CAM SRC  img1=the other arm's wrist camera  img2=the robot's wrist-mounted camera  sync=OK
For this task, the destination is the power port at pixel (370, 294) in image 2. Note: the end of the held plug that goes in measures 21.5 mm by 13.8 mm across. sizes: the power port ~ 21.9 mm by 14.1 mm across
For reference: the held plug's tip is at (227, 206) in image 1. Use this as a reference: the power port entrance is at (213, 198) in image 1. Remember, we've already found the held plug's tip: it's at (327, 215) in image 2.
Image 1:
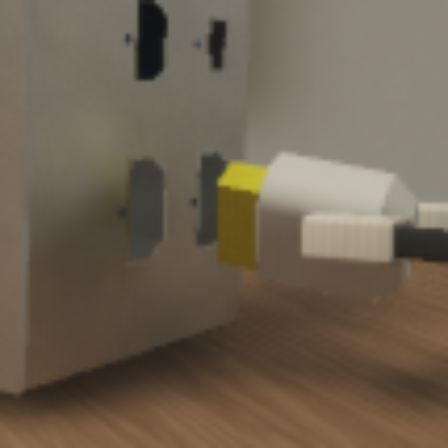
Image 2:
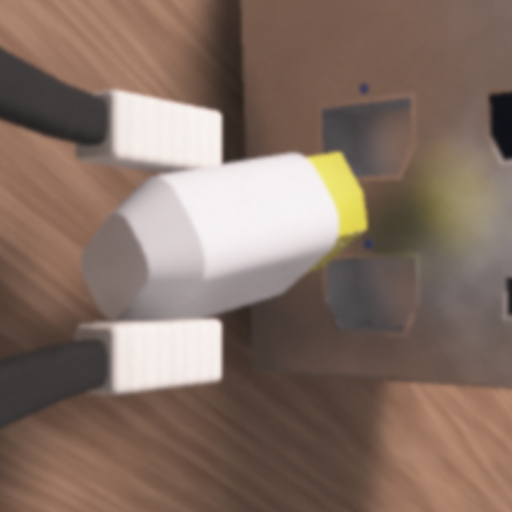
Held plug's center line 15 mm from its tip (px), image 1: (290, 220)
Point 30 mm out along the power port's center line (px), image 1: (326, 209)
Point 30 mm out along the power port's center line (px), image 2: (257, 304)
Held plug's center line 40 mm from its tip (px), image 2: (129, 263)
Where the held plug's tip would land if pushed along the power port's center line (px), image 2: (369, 216)
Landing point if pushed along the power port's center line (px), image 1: (181, 202)
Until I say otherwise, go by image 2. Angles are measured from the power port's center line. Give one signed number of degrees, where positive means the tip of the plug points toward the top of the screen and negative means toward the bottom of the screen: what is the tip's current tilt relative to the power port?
11
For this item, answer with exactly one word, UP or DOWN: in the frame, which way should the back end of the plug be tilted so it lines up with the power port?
UP
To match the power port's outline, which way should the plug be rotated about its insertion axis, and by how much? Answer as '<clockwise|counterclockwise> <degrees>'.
clockwise 28
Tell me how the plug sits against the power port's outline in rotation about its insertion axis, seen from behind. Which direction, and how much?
Counterclockwise, 28 degrees
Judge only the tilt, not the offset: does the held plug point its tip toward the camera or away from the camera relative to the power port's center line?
Toward
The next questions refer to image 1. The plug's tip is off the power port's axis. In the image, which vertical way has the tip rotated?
Up
